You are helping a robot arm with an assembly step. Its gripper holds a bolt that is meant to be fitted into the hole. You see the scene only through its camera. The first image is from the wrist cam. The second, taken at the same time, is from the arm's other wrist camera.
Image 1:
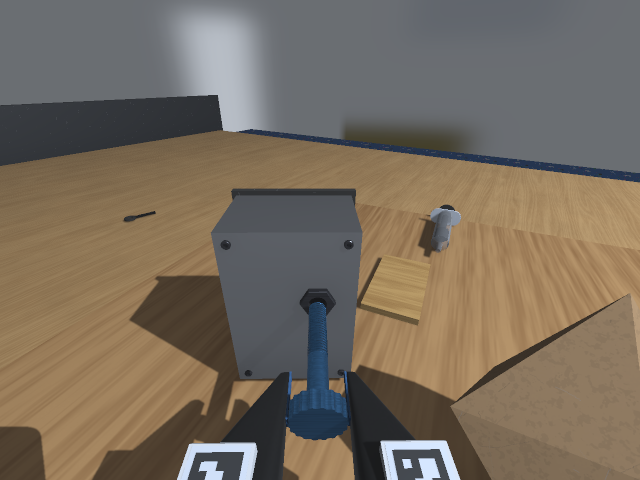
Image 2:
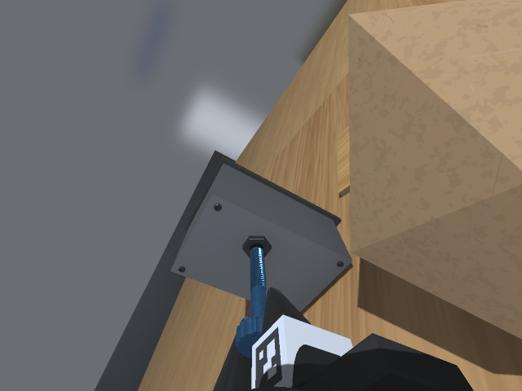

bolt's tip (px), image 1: (317, 308)
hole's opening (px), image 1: (317, 304)
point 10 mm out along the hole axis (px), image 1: (317, 320)
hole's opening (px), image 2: (256, 249)
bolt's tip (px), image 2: (256, 251)
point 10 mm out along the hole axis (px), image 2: (256, 261)
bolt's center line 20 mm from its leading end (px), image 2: (258, 280)
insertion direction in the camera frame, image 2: [-0.01, -0.48, 0.87]
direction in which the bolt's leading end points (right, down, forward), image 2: [-0.05, -0.50, 0.87]
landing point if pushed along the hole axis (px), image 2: (256, 249)
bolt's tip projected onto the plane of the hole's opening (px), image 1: (317, 305)
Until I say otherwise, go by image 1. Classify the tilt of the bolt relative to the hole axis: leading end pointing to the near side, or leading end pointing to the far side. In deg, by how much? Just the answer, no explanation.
2° to the near side
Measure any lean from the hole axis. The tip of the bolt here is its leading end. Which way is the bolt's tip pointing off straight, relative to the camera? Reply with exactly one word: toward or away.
toward
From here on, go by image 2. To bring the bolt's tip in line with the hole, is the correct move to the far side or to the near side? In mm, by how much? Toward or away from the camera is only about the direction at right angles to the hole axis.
0.2 mm to the near side
